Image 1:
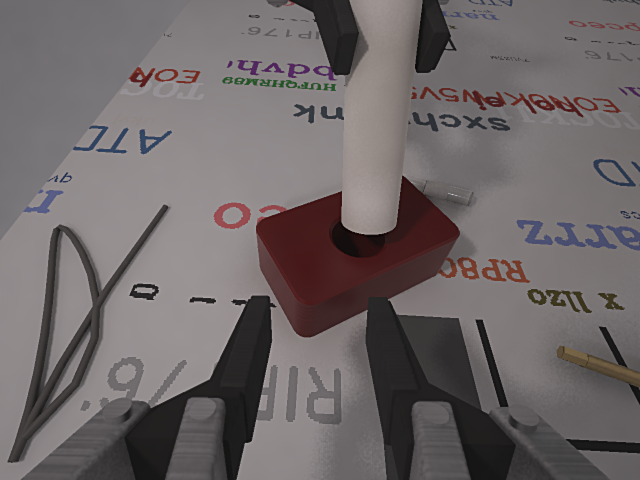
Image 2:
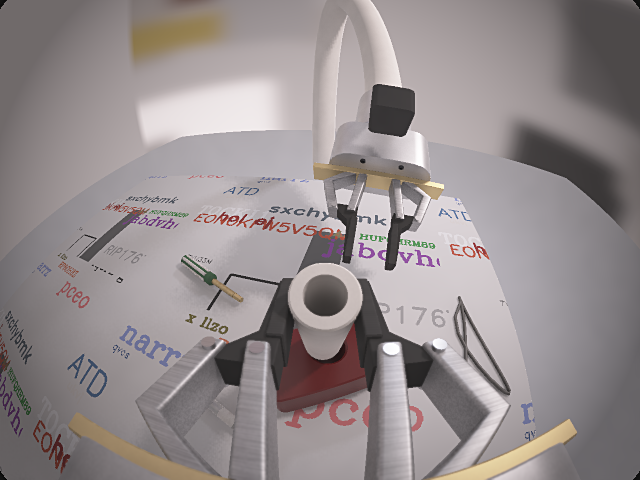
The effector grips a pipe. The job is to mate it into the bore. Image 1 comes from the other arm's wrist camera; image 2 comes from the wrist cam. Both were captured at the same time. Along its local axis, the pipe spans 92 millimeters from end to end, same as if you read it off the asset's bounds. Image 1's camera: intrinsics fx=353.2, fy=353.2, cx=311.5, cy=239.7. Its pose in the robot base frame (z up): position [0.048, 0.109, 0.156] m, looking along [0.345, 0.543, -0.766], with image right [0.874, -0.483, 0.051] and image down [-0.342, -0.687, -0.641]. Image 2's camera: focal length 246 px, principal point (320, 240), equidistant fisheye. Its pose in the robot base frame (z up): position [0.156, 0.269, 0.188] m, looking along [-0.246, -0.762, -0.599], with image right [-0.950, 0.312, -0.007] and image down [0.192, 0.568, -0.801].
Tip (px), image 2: (322, 342)
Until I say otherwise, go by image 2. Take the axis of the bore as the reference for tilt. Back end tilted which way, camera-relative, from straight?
Toward the camera.
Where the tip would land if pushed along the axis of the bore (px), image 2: (322, 347)
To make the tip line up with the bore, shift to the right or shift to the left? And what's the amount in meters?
0.003 m right
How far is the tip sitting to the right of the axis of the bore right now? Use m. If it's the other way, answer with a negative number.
-0.003
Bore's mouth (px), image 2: (327, 346)
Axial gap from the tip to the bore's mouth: 0.008 m
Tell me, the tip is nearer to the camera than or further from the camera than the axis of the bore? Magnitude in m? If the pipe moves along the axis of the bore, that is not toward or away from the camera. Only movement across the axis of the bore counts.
0.001 m nearer
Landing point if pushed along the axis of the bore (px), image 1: (365, 232)
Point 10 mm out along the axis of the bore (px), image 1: (362, 219)
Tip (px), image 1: (368, 221)
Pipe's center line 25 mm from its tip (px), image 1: (372, 168)
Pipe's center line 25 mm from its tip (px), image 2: (323, 334)
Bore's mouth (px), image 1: (358, 234)
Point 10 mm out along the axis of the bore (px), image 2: (327, 339)
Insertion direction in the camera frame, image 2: [0.01, 0.80, 0.60]
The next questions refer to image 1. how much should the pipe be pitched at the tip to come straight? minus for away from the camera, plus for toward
-18°
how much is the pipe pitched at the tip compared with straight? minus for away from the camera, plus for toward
+18°
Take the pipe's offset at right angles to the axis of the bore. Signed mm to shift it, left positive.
3 mm
